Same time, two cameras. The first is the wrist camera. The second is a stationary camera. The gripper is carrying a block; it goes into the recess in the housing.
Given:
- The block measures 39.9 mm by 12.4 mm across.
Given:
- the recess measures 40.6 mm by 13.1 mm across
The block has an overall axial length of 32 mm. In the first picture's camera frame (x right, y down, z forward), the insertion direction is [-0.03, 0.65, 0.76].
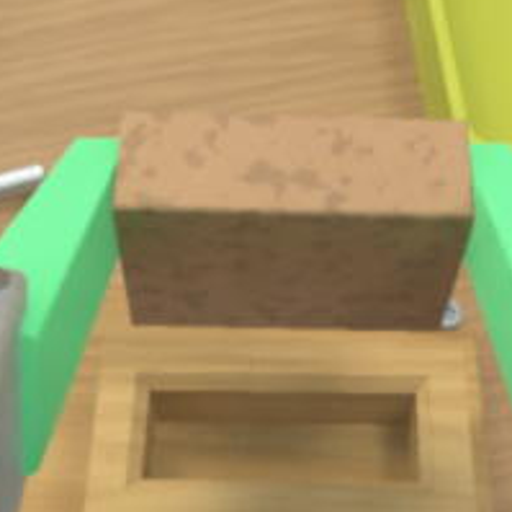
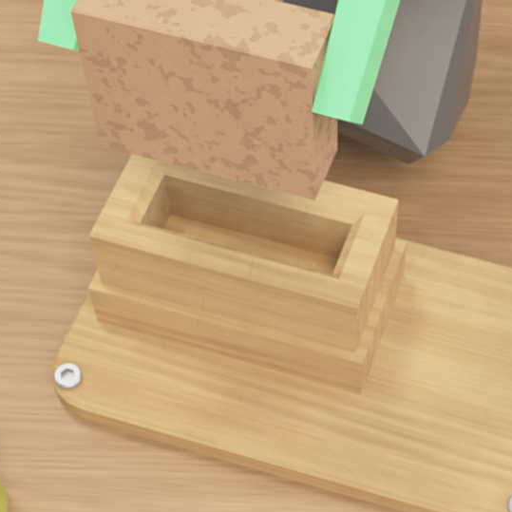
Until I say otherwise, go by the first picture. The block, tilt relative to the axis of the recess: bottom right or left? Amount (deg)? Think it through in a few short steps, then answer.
Bottom at (287, 284)
30 mm back along its center line: (294, 171)
If it were straight, that would be at (290, 166)
The difference has a component of 4.5 px right
At about 8.77 px/mm, that's 4.5 / 8.77 = 0.5 mm
Its tail end leans asin(0.5 / 30) = 1° that way, so its bottom points left
Final answer: left, 1°
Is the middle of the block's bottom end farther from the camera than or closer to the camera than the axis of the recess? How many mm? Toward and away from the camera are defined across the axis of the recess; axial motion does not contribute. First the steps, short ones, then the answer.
The first picture: bottom at (287, 284), recess at (282, 430)
The second picture: bottom at (219, 149), recess at (245, 217)
Let g be the gap along the axis, d the offset away from the first picture's camera, and s the offset to the right in the first picture
s ≈ 0.2 mm
In the first picture it looks 18.0 mm out along the axis: 0.33 g + 0.94 d = 18.0
In the second picture it looks 12.4 mm out along the axis: 0.61 g - 0.72 d + 0.33 s = 12.4
Solving: g = 30.3 mm, d = 8.5 mm
Final answer: farther, 8.5 mm
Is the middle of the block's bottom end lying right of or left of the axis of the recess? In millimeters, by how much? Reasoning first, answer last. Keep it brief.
Bottom at (287, 284), recess at (282, 430)
Gap along the axis ≈ 30.3 mm
Pushed straight in, it lands at (284, 374)
Its miss has a component of 1.1 px right
Scale that way ≈ 6.69 px/mm
Offset = 1.1 / 6.69 = 0.2 mm
Final answer: right, 0.2 mm
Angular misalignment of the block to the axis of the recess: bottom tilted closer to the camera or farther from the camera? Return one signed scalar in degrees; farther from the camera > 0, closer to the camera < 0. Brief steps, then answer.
If it were straight, the block would be seen about 26° from end-on
It's seen about 24° from end-on
Its tail end leans 26 - 24 = 2° closer to the camera, so its bottom points farther from the camera
Final answer: 2
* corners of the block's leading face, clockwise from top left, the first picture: (140, 238), (434, 245), (439, 333), (131, 326)
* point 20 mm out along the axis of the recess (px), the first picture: (283, 377)
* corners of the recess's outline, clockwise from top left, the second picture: (163, 168), (352, 218), (332, 268), (138, 216)
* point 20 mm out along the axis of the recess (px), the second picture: (240, 152)
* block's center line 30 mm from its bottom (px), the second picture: (204, 22)
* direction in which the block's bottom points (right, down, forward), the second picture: [-0.03, 0.55, 0.83]
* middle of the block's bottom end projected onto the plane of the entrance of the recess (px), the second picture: (230, 249)
